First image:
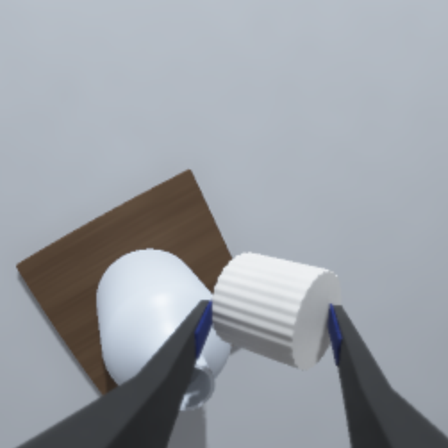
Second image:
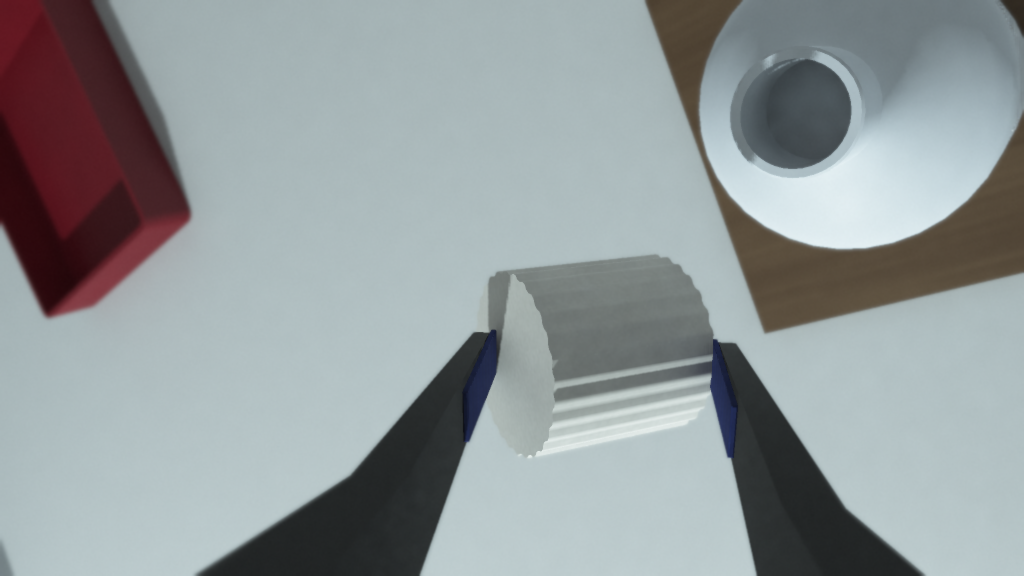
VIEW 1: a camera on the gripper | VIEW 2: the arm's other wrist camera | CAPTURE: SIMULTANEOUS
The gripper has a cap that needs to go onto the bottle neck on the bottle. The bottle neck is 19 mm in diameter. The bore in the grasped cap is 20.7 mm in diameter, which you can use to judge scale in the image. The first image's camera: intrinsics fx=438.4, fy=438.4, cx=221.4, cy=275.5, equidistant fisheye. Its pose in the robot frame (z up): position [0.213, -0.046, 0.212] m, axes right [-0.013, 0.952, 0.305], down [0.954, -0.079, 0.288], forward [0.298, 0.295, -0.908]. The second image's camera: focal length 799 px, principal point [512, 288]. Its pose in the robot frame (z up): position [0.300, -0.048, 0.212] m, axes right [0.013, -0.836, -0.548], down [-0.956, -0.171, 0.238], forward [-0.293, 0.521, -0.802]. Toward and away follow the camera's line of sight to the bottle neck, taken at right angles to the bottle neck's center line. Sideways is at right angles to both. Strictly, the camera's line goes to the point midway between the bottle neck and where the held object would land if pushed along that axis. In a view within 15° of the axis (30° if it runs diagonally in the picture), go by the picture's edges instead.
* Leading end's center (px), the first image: [241, 298]
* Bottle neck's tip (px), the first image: [188, 388]
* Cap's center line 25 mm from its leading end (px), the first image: [318, 320]
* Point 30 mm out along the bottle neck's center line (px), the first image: [214, 442]
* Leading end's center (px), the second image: [660, 340]
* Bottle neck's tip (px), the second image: [793, 114]
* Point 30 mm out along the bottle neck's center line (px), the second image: [723, 131]
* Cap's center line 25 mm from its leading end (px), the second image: [513, 363]
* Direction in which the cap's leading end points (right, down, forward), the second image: [0.91, -0.11, 0.40]
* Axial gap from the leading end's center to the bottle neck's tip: 10.8 mm
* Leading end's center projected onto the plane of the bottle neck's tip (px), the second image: [686, 321]
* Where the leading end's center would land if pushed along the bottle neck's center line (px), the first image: [229, 286]
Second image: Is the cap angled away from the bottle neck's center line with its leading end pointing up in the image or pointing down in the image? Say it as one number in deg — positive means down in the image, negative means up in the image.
18
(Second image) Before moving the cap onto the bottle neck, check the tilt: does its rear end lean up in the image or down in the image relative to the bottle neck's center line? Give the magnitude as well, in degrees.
Up, 18 degrees
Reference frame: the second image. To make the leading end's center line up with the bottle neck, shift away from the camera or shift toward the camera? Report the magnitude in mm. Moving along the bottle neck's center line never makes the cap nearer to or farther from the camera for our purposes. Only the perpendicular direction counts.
Toward, 30.9 mm
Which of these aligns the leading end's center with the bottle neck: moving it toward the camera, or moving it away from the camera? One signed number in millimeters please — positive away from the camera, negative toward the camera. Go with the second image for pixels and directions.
-30.9
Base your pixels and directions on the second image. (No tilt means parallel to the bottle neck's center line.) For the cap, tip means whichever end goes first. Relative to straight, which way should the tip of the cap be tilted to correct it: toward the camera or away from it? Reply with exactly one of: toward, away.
away
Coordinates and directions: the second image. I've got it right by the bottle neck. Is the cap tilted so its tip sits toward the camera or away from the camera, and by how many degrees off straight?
Tip toward the camera, 27°
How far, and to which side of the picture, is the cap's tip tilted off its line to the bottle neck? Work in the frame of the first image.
32° to the left
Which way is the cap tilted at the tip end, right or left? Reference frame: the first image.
Left
